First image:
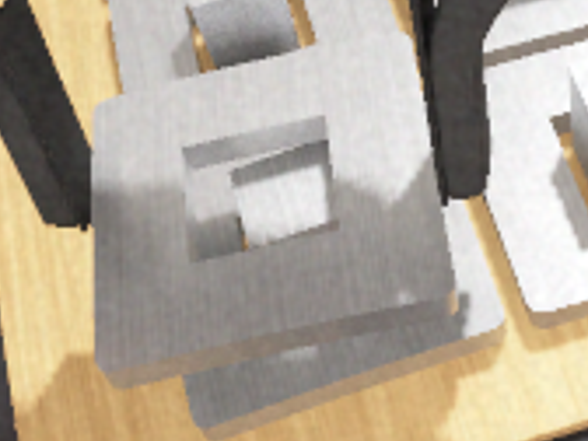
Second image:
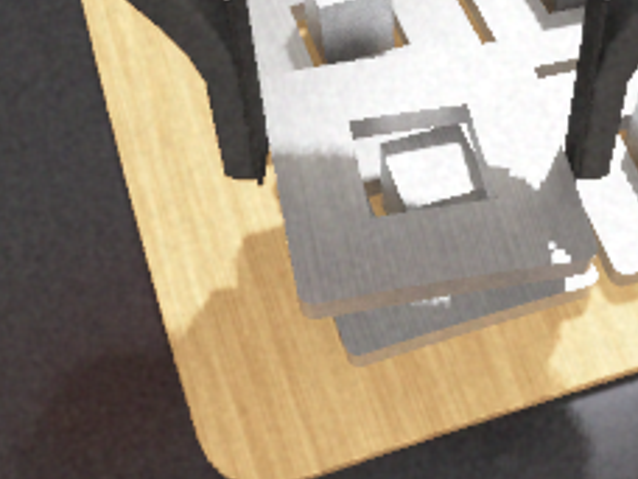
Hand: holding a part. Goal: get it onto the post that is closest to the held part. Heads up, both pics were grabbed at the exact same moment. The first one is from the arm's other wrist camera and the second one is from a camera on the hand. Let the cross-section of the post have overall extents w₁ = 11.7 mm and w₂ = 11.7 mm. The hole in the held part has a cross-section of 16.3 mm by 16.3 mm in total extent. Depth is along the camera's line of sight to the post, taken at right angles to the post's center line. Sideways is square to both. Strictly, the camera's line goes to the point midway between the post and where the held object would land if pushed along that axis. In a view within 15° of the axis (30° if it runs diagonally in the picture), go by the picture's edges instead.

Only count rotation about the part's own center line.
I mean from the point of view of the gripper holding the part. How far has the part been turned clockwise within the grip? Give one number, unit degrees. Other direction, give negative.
-12

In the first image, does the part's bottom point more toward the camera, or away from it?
away

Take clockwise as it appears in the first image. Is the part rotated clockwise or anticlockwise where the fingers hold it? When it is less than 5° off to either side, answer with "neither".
anticlockwise
